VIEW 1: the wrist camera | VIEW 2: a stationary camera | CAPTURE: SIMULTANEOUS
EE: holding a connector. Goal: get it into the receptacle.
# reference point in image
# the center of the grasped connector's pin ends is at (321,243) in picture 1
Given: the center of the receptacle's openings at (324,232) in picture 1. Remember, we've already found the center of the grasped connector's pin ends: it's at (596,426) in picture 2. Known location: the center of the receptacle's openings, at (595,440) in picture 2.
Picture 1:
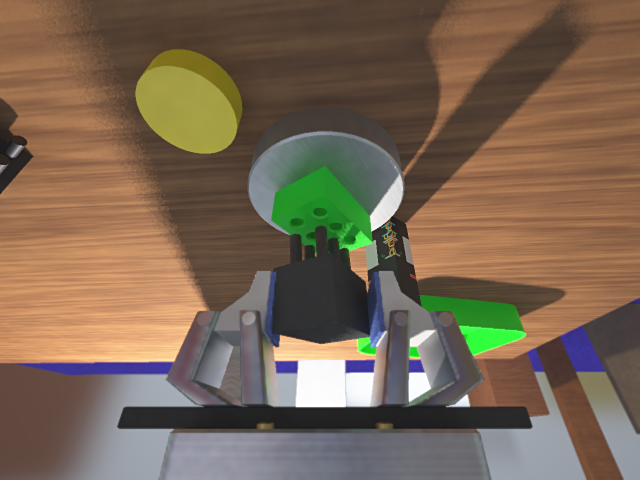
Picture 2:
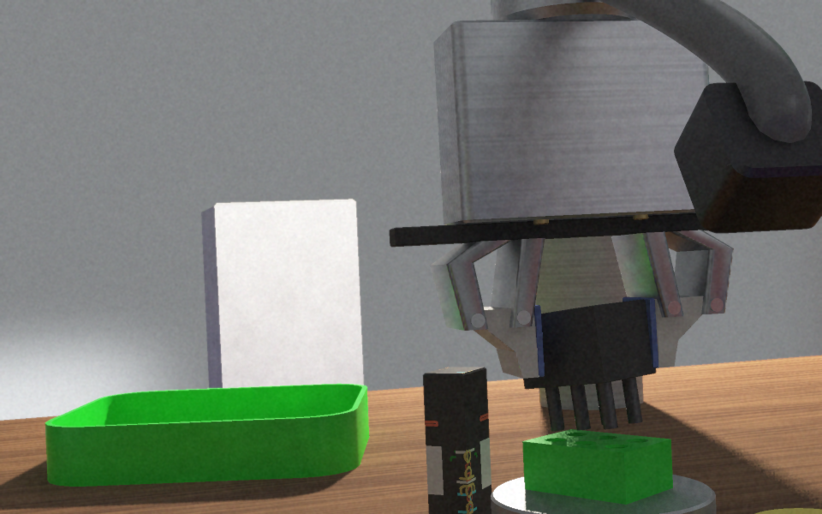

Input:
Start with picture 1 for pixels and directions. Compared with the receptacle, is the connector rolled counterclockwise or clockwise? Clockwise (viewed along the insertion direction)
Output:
clockwise
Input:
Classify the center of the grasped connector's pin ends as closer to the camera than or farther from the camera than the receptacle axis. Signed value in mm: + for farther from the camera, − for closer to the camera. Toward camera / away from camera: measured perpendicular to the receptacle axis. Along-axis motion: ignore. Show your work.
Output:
Picture 1: leading end at (321,243), receptacle at (324,232)
Picture 2: leading end at (596,426), receptacle at (595,440)
Let g be the gap along the axis, d the offset away from picture 1's camera, and s the offset to the right in picture 1
s ≈ -1.5 mm
In picture 1 it looks 5.1 mm out along the axis: 0.81 g + 0.58 d = 5.1
In picture 2 it looks 4.5 mm out along the axis: 0.98 g + 0.16 d - 0.06 s = 4.5
Solving: g = 4.0 mm, d = 3.2 mm
Answer: 3.2
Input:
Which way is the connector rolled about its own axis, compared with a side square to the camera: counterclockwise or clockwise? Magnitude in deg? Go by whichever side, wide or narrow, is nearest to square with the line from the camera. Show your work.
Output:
Across its leading end, its midline runs from (306,248) to (336,239)
Square to the camera, that would run from (304,244) to (338,242)
So it's rolled about 25° counterclockwise
Answer: counterclockwise, 25°
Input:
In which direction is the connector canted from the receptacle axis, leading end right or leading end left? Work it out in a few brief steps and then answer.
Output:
Leading end at (321,243)
30 mm back along its center line: (325,310)
If it were straight, that would be at (319,307)
The difference has a component of 5.8 px right
At about 2.53 px/mm, that's 5.8 / 2.53 = 2.3 mm
Its back end leans asin(2.3 / 30) = 4° that way, so its leading end points left
Answer: left
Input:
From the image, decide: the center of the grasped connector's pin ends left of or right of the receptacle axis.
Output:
left
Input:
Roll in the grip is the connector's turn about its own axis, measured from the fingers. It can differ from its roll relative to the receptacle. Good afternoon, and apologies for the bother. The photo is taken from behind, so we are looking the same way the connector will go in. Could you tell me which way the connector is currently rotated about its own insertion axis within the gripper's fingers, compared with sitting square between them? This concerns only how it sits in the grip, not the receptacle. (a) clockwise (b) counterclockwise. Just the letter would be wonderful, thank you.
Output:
b
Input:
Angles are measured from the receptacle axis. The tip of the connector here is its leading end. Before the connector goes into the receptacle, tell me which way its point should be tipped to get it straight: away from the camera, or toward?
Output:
Away
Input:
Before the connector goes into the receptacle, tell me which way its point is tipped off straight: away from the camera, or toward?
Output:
Toward
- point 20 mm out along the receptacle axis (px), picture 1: (324,272)
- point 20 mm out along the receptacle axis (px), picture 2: (593,379)
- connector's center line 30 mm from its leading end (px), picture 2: (582,337)
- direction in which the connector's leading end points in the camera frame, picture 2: [0.14, 0.99, -0.08]
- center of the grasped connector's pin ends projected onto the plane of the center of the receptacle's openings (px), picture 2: (596,438)
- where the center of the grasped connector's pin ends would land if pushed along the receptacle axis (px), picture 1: (321,236)
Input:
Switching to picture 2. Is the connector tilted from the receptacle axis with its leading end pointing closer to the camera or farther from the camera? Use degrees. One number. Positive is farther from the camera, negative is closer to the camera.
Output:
-4
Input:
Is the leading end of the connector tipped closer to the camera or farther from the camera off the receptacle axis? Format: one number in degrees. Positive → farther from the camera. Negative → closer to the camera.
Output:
-4
